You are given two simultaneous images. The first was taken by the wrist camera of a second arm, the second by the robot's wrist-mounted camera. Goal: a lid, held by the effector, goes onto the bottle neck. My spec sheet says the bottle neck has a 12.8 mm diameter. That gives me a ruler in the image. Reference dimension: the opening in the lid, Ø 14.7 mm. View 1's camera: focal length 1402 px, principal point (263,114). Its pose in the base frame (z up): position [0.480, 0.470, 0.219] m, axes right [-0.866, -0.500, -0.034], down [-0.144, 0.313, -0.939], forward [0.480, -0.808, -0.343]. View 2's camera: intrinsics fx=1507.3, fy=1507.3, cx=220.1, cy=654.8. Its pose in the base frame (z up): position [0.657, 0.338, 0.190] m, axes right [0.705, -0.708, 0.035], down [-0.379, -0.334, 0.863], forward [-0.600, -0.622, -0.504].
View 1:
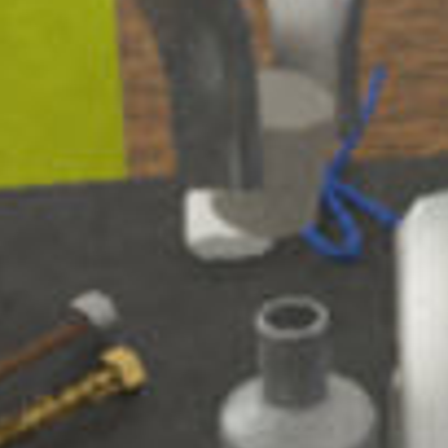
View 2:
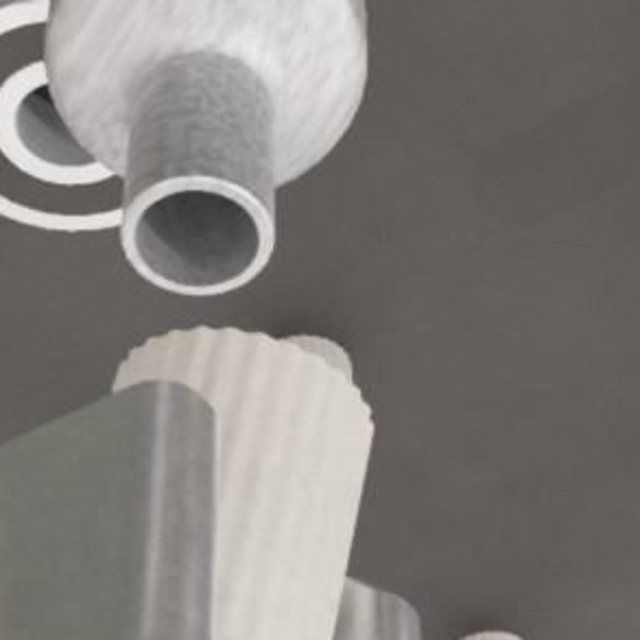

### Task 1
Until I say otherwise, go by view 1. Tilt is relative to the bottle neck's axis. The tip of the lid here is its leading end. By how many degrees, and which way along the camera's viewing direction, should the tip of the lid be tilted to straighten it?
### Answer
9° toward the camera

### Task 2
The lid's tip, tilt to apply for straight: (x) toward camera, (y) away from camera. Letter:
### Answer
x

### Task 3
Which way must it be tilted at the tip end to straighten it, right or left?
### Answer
right

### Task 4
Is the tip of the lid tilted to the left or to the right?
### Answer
The tip is tilted to the left.

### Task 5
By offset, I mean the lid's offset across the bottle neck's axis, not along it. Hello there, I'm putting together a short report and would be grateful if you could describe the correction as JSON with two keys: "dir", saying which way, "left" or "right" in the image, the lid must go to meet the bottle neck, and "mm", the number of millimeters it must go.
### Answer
{"dir": "right", "mm": 4.1}

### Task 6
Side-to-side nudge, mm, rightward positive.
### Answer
4.1 mm

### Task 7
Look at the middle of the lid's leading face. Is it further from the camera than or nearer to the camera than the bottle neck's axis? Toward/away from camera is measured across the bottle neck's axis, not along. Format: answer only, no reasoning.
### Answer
further

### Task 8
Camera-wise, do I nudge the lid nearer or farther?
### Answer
nearer
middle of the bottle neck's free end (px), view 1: (292,316)
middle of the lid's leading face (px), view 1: (263,205)
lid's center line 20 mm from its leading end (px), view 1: (276,110)
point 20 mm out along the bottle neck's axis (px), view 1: (286,219)
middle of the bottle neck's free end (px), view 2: (196,240)
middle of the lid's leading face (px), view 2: (243,411)
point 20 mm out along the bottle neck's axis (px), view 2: (188,423)
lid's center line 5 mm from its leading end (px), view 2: (229,467)
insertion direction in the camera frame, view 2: [0.03, -0.84, 0.54]
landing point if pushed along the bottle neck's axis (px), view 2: (247,211)
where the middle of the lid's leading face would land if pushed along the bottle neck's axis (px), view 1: (269,308)

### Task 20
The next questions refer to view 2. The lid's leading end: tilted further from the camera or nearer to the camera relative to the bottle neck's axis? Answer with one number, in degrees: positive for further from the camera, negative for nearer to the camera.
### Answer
-8

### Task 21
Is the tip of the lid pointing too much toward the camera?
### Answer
Yes

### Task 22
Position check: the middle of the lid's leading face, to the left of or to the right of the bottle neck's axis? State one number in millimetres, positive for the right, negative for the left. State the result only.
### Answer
4.1

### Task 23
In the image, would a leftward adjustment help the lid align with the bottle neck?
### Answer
Yes
